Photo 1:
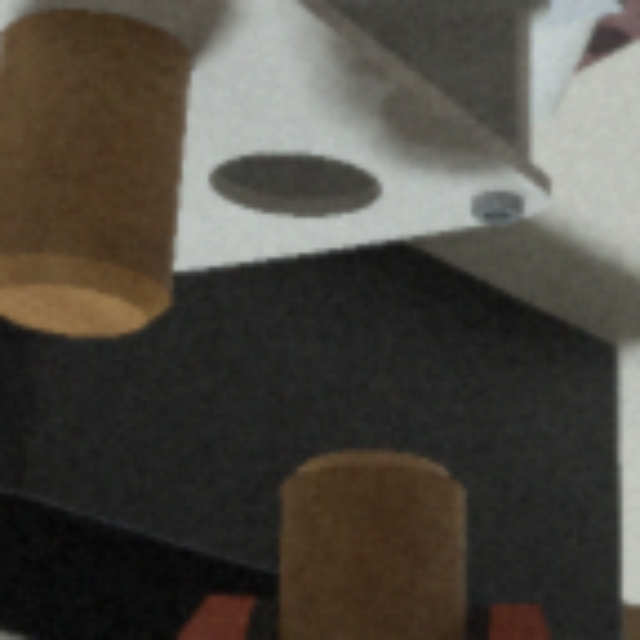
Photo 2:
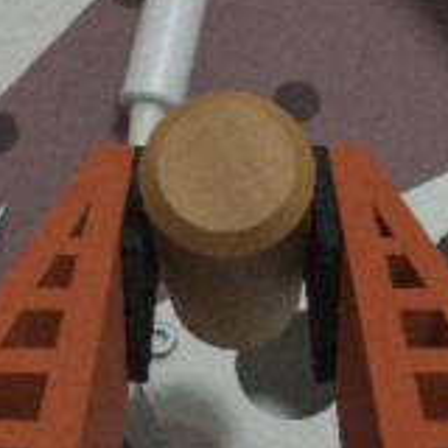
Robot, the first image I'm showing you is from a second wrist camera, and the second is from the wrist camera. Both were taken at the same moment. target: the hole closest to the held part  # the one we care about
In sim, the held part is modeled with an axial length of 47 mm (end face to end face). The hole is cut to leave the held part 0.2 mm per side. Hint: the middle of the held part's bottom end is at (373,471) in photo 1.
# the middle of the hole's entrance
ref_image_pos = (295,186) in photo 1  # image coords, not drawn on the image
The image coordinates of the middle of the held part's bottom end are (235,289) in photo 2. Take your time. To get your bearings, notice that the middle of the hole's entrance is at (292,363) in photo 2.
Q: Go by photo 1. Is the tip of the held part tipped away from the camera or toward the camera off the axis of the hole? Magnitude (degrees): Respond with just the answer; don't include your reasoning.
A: 3.4° away
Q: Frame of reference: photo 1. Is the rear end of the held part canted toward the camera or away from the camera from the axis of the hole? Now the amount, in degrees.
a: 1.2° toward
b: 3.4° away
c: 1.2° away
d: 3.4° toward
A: d
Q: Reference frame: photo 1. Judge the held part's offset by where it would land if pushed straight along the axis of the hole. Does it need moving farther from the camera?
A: No.
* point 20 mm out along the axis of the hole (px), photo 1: (284,371)
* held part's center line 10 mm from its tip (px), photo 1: (372,568)
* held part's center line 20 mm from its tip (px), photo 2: (232,245)
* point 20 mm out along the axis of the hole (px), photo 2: (299,326)
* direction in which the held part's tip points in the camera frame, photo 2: [0.02, 0.29, 0.96]
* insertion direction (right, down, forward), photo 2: [0.00, 0.35, 0.94]
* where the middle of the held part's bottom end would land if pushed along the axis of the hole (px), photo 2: (235,348)
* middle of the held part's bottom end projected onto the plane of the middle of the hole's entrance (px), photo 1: (383,196)
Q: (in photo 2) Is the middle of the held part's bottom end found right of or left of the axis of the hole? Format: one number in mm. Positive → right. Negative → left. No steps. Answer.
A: -9.0
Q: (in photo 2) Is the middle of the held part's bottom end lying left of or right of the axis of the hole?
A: left
